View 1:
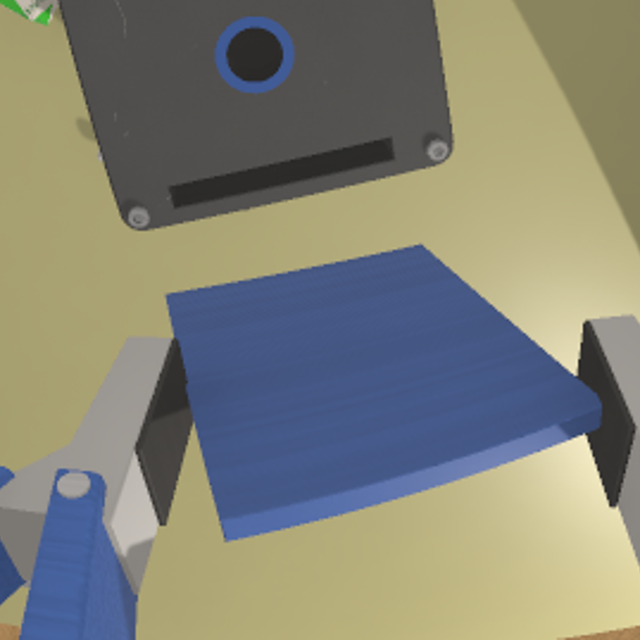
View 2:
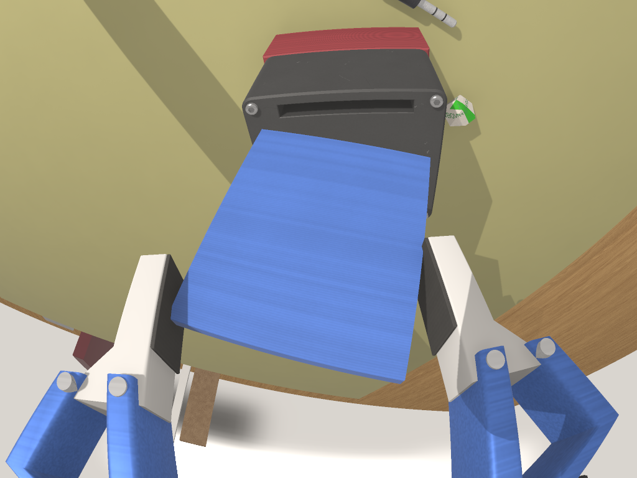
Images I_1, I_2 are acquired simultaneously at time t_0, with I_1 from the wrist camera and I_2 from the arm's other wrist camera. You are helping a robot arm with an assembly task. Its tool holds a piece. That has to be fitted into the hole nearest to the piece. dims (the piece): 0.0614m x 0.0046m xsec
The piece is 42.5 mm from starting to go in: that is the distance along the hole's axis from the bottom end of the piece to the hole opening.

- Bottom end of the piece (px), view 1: (298, 278)
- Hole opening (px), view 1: (281, 173)
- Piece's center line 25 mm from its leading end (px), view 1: (330, 327)
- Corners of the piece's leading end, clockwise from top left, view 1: (165, 293), (421, 243), (422, 260), (168, 311)
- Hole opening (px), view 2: (345, 107)
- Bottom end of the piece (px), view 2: (343, 145)
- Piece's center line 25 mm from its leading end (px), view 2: (327, 197)
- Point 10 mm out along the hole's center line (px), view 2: (344, 118)
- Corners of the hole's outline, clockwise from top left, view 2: (277, 105), (414, 100), (413, 112), (279, 117)
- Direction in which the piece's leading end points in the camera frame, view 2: [0.25, -0.81, 0.53]
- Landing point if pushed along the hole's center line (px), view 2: (346, 91)
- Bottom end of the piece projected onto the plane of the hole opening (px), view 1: (283, 200)
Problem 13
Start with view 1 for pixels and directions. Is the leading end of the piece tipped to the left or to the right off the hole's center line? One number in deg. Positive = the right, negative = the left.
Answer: -9.7
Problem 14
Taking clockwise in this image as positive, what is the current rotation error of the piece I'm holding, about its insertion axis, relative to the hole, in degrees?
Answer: +7.0°
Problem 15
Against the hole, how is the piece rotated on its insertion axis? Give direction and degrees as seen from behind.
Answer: Clockwise 7.0°
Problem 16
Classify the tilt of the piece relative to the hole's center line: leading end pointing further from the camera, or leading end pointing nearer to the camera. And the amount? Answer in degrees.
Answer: 5.0° further
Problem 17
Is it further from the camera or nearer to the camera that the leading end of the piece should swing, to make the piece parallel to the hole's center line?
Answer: Nearer
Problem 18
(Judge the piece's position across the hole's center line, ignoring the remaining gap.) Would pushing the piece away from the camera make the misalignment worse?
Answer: Yes
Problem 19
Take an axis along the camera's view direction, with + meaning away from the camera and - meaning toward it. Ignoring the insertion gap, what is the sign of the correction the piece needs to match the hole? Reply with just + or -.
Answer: -
